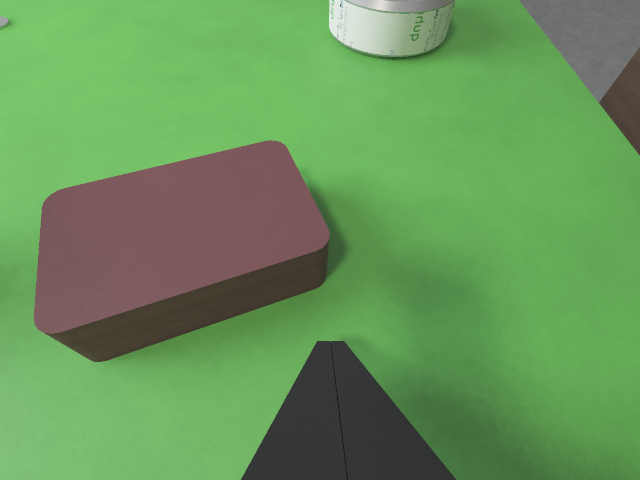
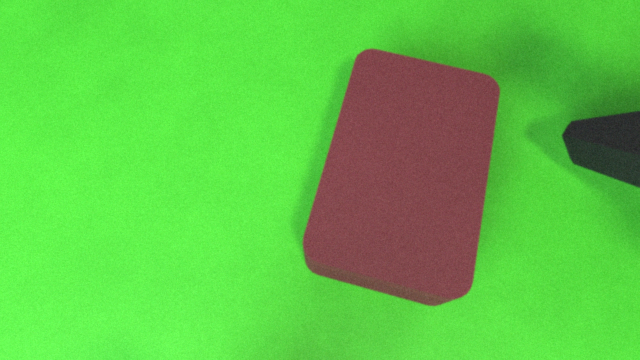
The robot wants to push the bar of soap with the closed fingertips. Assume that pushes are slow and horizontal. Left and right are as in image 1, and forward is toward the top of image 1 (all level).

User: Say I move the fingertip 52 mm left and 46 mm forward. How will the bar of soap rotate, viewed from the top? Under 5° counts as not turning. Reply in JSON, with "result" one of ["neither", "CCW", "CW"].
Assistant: {"result": "neither"}

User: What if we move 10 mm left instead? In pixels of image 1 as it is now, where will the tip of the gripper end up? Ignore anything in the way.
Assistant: [297, 364]
